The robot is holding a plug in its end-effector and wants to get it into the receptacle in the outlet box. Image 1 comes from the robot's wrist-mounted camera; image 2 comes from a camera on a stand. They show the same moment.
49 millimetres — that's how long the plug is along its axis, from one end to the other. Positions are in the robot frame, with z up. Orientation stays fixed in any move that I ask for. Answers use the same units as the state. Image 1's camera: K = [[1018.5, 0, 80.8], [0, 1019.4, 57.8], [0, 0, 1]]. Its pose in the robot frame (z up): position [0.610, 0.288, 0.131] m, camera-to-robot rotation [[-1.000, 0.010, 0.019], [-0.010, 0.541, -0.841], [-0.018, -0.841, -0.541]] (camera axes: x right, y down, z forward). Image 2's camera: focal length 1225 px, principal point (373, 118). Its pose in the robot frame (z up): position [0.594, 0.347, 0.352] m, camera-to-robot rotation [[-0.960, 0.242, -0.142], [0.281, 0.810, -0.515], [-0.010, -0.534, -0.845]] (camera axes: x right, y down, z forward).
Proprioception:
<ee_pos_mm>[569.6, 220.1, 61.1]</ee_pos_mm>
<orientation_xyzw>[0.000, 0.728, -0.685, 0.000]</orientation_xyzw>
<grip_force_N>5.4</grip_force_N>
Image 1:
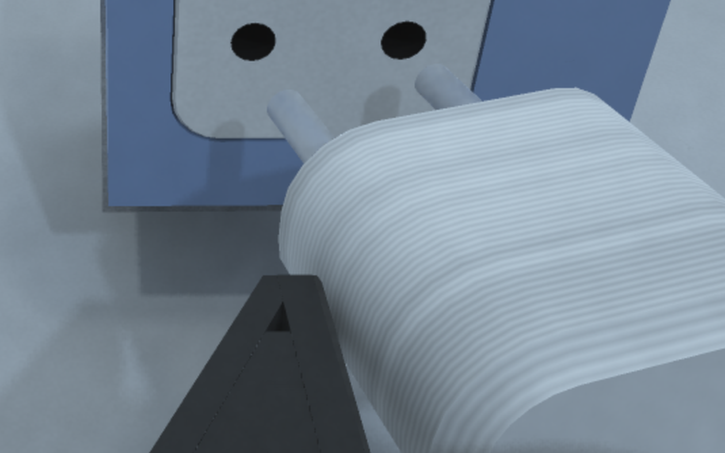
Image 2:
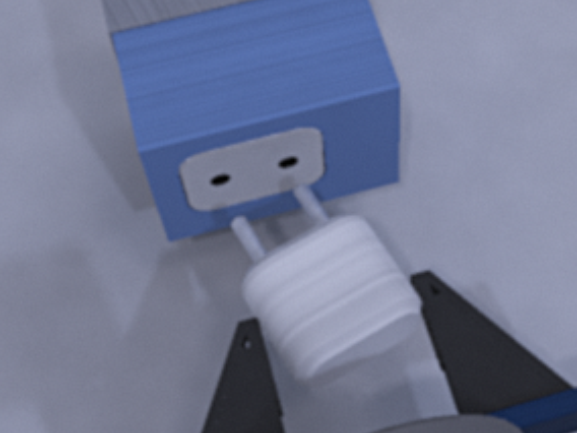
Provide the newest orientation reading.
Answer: [0.000, 0.728, -0.685, 0.000]

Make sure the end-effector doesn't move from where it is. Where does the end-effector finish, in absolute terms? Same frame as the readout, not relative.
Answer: [569.6, 220.1, 61.1]
